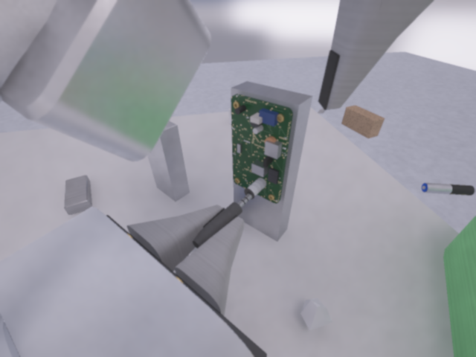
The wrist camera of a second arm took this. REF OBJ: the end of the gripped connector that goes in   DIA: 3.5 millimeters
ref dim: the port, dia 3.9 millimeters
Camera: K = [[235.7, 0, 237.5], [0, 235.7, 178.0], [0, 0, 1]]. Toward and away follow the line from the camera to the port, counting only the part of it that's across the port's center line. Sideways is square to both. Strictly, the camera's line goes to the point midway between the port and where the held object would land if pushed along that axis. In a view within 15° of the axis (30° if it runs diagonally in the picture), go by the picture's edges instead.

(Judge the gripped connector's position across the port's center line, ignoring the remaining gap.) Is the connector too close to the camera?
Yes.
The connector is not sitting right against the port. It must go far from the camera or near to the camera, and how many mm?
Far from the camera, by 2.9 mm.
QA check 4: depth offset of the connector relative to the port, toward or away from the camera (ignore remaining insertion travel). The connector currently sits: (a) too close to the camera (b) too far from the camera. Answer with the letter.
a
